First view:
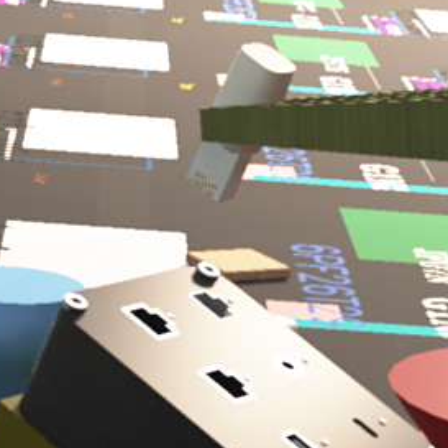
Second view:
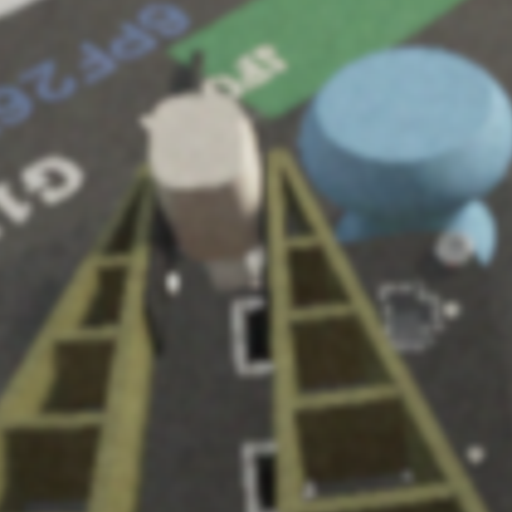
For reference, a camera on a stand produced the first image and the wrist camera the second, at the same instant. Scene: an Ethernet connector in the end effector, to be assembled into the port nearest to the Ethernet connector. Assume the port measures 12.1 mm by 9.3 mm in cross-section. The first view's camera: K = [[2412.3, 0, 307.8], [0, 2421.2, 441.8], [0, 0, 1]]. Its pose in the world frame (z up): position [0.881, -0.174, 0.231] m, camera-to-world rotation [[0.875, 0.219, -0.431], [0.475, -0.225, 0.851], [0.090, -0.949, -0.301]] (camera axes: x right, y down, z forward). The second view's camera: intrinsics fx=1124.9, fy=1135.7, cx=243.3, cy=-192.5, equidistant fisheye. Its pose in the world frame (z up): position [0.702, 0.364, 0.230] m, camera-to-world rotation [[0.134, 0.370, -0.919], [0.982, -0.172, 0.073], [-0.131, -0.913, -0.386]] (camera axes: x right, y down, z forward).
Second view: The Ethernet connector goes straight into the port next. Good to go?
Yes. It's lined up and straight, so push it straight in.
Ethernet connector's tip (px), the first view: [209, 189]
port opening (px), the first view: [150, 321]
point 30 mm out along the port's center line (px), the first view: [191, 228]
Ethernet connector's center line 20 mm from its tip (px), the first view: [238, 124]
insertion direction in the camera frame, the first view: [-0.39, 0.78, 0.48]
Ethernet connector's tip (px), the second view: [234, 253]
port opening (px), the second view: [260, 335]
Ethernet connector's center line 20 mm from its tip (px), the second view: [217, 202]
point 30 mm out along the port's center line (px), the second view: [242, 281]
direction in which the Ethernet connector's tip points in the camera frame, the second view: [0.11, 0.69, 0.71]
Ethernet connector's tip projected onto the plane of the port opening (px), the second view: [260, 334]
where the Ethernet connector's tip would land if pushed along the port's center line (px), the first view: [150, 321]
